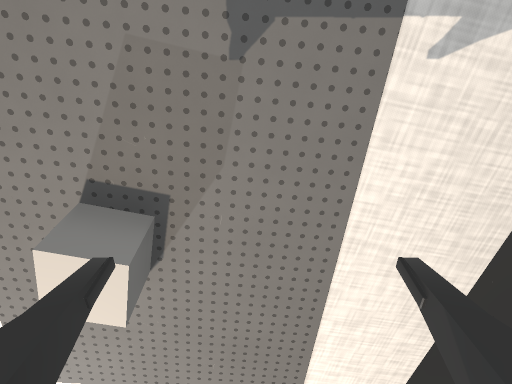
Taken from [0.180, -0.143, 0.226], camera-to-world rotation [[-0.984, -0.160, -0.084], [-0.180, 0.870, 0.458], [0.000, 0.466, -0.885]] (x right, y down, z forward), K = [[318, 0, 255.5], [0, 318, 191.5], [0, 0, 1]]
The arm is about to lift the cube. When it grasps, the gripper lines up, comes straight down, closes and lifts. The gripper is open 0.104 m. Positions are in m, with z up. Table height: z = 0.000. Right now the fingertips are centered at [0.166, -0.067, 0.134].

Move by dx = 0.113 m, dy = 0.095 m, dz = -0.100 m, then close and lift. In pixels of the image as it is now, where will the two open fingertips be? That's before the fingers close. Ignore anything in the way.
[17, 250] and [154, 250]

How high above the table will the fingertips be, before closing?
0.033 m

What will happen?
It's held firmly, and lifts cleanly.

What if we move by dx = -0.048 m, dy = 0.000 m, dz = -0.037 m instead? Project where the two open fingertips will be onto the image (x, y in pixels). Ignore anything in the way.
[245, 224] and [459, 224]

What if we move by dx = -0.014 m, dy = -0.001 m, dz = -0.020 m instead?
[166, 232] and [409, 232]

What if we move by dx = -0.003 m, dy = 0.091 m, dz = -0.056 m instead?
[155, 313] and [314, 313]

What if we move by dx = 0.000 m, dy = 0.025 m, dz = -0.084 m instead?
[167, 204] and [330, 204]
